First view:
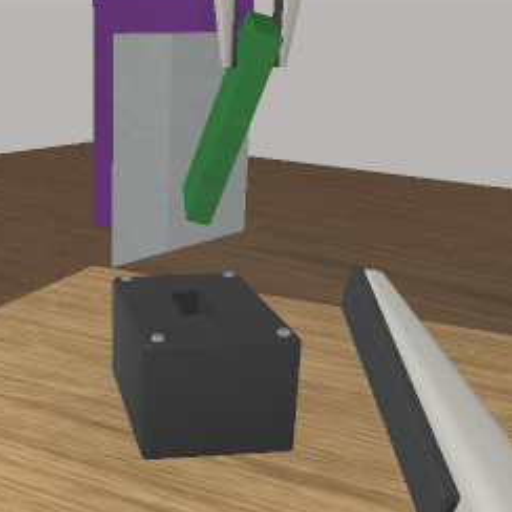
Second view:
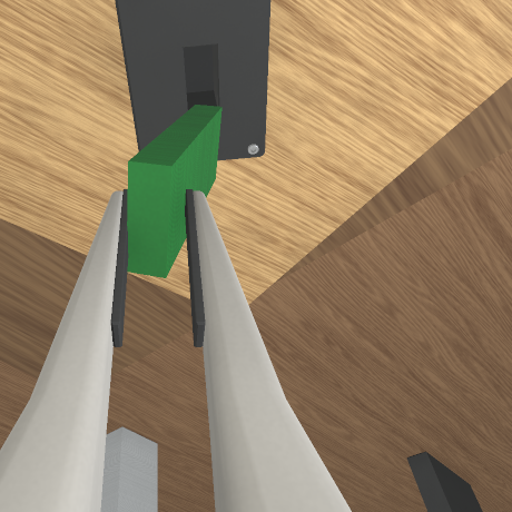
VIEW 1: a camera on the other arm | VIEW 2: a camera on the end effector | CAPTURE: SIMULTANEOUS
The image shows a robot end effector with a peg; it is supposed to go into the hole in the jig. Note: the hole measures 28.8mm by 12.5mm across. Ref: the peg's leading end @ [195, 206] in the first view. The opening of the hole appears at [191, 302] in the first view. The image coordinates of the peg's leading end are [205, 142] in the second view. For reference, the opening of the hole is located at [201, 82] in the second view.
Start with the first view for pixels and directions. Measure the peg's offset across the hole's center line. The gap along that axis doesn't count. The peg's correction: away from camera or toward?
Toward the camera.
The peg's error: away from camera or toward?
Away from the camera.
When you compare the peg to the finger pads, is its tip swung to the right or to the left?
Left
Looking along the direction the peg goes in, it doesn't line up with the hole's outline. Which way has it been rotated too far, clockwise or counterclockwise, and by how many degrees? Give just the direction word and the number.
clockwise 6
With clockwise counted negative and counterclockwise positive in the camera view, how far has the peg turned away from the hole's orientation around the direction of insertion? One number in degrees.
-6°
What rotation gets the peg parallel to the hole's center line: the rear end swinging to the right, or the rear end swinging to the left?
Left
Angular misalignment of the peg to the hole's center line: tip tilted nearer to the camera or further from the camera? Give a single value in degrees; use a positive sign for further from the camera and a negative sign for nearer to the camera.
+16
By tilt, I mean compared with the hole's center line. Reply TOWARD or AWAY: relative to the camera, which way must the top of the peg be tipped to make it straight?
AWAY
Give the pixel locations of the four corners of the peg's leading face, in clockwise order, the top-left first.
[182, 188], [204, 193], [209, 225], [186, 220]
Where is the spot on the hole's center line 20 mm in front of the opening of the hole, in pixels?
[193, 252]
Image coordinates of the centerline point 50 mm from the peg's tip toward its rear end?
[242, 84]
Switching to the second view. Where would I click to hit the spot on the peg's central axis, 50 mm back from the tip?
[171, 189]
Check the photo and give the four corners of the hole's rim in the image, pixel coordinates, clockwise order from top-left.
[183, 48], [216, 45], [218, 113], [188, 116]
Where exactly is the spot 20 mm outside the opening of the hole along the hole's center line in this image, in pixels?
[205, 106]
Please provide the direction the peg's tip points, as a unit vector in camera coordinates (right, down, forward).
[0.26, -0.35, 0.90]
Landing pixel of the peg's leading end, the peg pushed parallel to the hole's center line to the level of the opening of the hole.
[198, 94]
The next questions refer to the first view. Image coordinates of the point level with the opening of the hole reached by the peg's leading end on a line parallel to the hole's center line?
[192, 297]
